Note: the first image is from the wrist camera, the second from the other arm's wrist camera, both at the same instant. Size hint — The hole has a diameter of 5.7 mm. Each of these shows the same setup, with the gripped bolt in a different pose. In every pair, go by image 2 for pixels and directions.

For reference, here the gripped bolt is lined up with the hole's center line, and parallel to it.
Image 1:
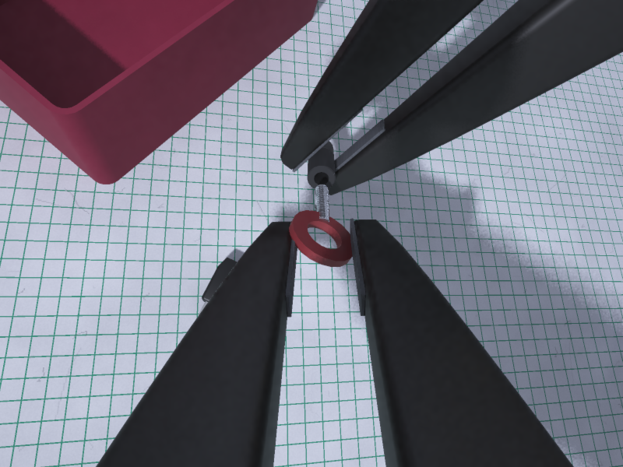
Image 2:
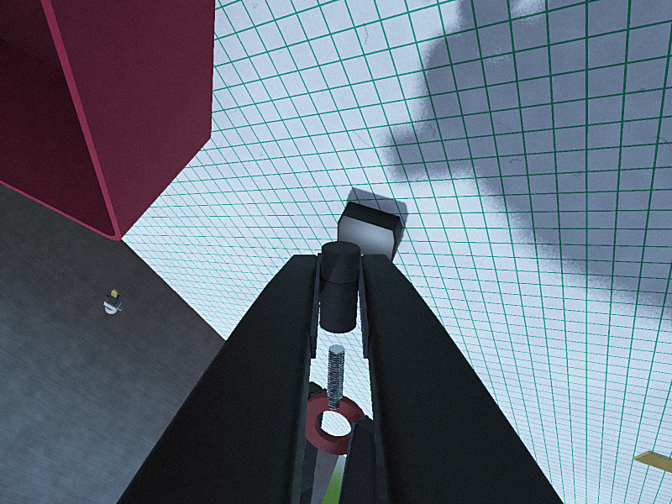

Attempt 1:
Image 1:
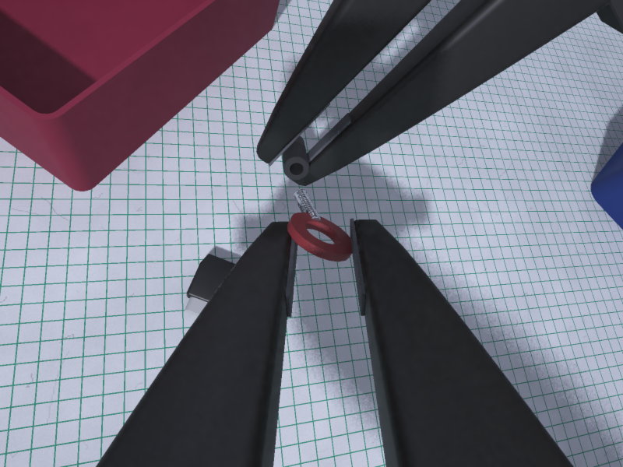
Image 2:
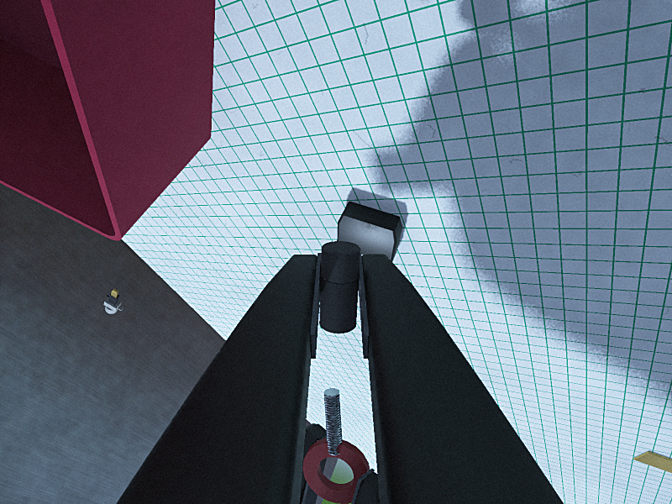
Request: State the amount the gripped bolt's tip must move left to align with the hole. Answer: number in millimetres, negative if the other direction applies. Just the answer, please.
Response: -1.1

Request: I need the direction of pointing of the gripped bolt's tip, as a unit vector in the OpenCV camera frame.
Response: [-0.06, -0.98, -0.20]

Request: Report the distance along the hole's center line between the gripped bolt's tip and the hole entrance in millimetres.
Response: 22.4 mm

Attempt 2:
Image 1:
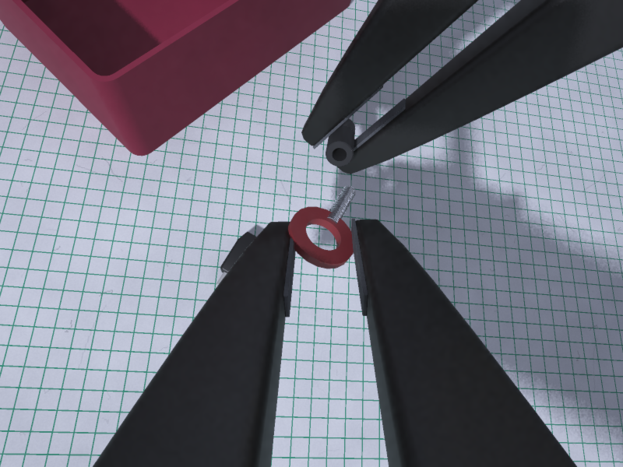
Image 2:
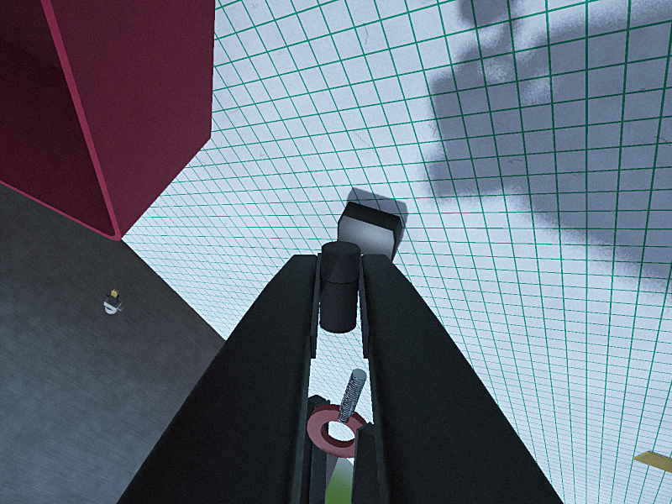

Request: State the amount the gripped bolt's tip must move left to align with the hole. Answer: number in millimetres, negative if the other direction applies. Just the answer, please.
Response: 7.3

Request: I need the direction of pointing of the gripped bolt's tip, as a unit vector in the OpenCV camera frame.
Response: [0.23, -0.84, -0.49]

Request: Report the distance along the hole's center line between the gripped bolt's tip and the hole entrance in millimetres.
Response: 17.0 mm

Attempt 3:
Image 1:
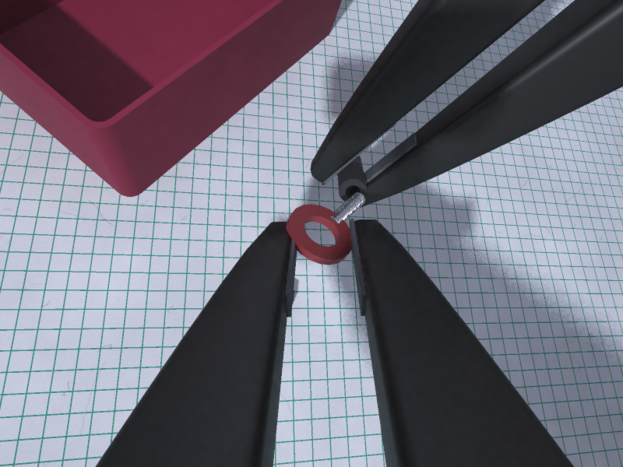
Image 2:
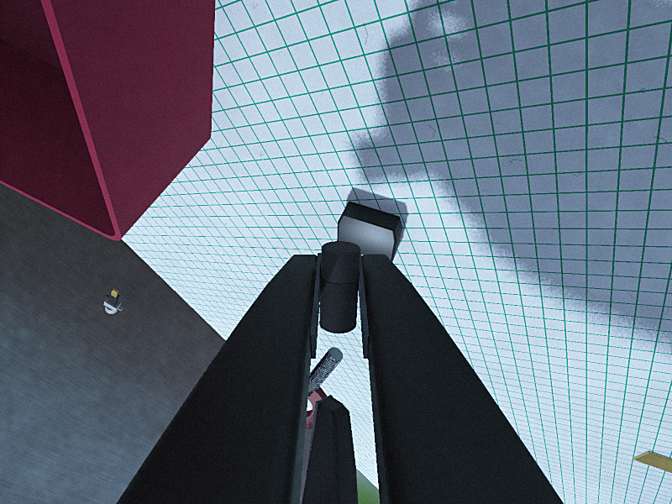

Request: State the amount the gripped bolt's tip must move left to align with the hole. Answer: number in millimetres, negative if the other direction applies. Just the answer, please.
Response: -0.1

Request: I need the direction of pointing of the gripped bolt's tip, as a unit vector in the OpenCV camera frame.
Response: [0.46, -0.69, -0.55]

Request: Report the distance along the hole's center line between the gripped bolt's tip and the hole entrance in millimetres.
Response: 8.0 mm
